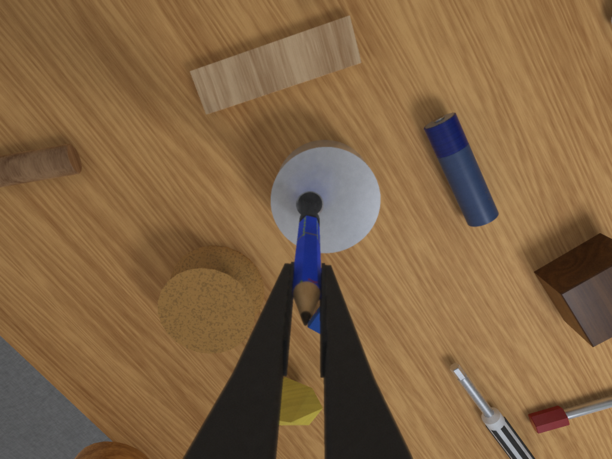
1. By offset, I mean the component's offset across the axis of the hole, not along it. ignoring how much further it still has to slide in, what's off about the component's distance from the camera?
it's too far
